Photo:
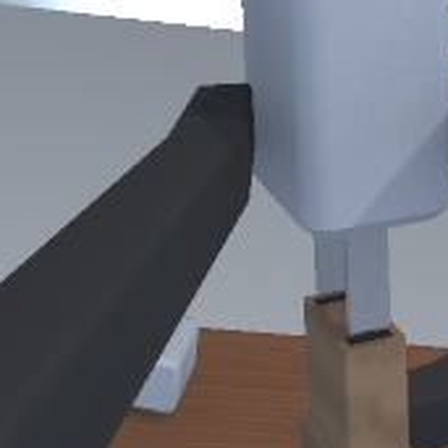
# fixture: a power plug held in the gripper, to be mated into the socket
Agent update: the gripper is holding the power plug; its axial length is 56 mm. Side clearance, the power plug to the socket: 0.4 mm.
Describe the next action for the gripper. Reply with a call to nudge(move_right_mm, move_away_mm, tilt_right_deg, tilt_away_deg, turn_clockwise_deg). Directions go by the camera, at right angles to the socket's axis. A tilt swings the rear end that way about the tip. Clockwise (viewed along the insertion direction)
nudge(0.0, -0.1, 0, 0, 0)
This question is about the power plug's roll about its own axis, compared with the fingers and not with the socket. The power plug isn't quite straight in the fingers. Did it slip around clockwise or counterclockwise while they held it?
It slipped around counterclockwise, 19 degrees.
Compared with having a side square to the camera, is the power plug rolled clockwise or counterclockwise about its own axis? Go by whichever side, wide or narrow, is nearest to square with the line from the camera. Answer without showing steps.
Counterclockwise
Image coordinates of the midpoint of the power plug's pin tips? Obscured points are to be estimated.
(352, 309)
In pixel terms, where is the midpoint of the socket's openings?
(352, 316)
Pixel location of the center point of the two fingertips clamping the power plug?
(347, 111)
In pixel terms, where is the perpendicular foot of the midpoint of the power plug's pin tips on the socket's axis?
(352, 309)
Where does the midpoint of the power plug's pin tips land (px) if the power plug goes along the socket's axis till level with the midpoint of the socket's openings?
(352, 316)
